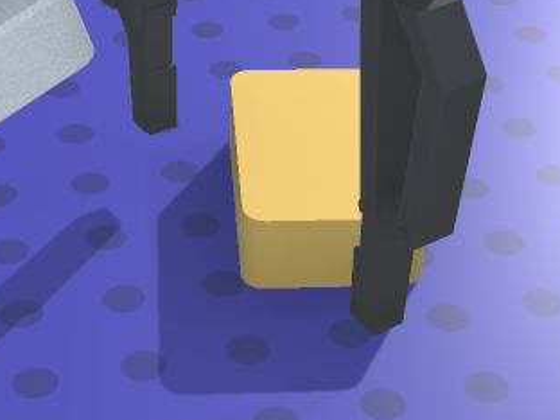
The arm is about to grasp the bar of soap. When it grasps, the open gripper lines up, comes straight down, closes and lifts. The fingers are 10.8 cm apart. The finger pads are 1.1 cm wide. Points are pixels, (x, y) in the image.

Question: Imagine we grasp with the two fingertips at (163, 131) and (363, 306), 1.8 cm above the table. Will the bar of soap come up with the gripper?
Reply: No.
